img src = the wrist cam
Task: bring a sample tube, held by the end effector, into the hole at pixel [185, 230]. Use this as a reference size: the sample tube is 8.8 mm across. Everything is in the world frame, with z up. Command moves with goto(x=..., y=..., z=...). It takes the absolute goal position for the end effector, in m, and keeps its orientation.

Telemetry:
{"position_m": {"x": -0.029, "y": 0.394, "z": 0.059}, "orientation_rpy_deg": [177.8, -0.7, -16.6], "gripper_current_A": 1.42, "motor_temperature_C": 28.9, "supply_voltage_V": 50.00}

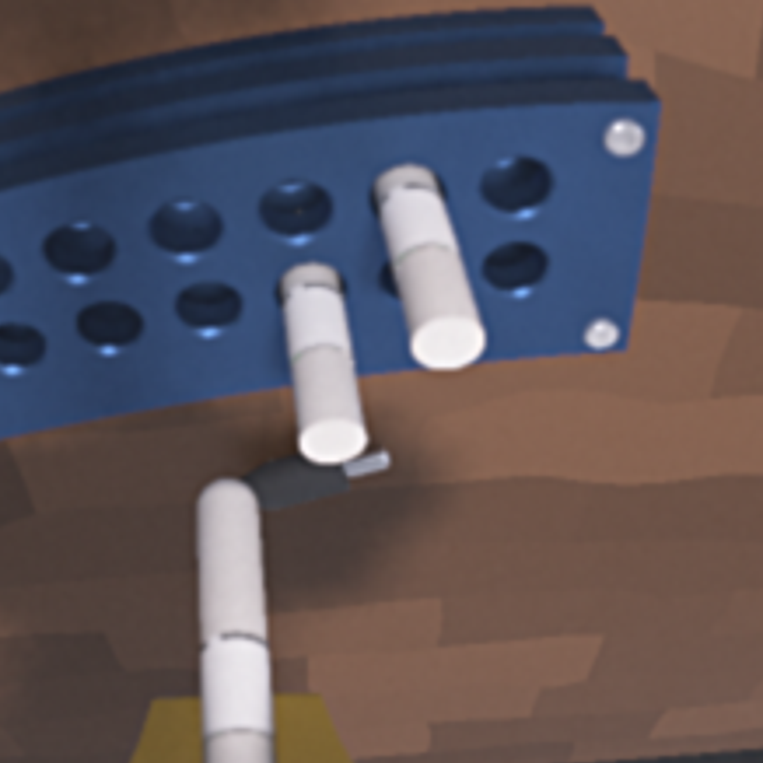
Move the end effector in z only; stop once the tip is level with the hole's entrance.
goto(x=-0.029, y=0.394, z=0.032)

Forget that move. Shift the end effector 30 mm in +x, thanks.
goto(x=0.001, y=0.394, z=0.059)
